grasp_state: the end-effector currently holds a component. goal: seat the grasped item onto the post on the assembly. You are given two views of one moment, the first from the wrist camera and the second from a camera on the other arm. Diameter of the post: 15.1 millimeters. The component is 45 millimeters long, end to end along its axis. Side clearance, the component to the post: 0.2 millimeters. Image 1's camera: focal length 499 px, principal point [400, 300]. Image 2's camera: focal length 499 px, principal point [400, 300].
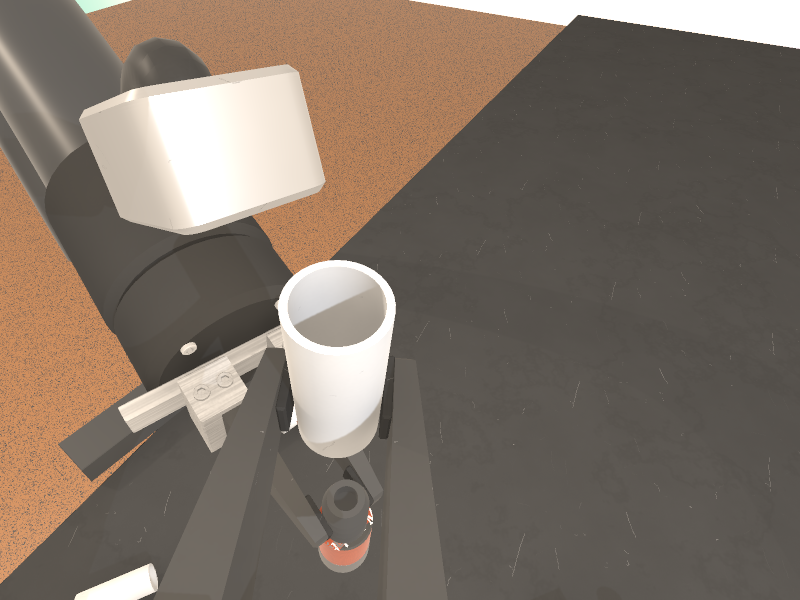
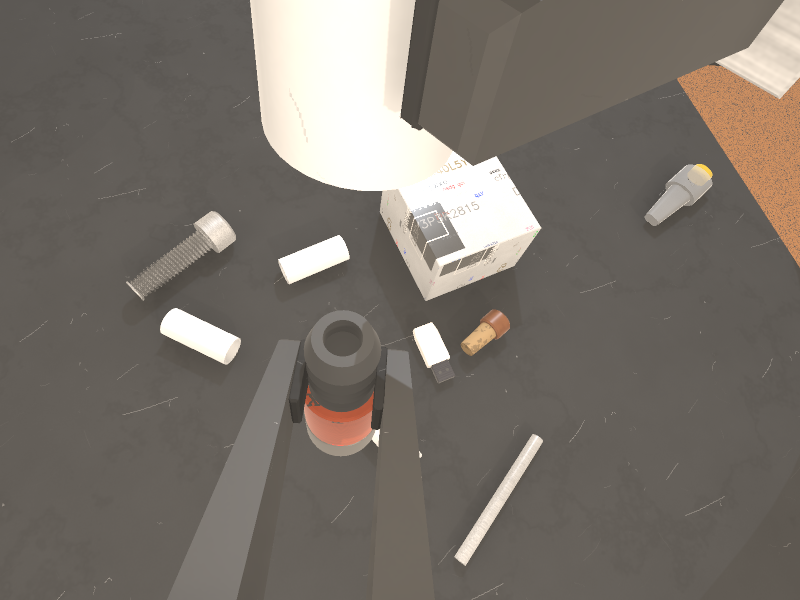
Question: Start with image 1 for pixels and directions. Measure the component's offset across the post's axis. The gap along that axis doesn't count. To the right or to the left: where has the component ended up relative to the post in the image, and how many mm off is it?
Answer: To the left, 2.5 mm
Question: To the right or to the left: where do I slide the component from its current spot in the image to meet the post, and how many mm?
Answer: To the right, 2.5 mm
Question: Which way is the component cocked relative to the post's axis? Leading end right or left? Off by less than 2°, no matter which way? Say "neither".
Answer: neither
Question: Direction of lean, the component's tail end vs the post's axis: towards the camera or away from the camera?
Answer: towards
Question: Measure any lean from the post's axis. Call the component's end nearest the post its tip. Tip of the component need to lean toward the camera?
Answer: Yes
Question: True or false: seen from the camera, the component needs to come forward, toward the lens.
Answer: True
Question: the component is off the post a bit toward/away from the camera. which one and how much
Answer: away, 0.6 mm
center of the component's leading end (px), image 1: [338, 419]
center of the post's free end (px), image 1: [345, 498]
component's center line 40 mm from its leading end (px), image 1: [337, 322]
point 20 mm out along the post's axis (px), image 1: [347, 473]
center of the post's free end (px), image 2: [342, 337]
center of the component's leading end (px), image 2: [361, 123]
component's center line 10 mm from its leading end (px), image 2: [371, 17]
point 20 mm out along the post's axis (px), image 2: [343, 281]
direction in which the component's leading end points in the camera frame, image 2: [-0.15, 0.54, 0.83]
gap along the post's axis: 51.9 mm
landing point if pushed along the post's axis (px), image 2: [350, 348]
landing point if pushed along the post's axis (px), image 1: [337, 496]
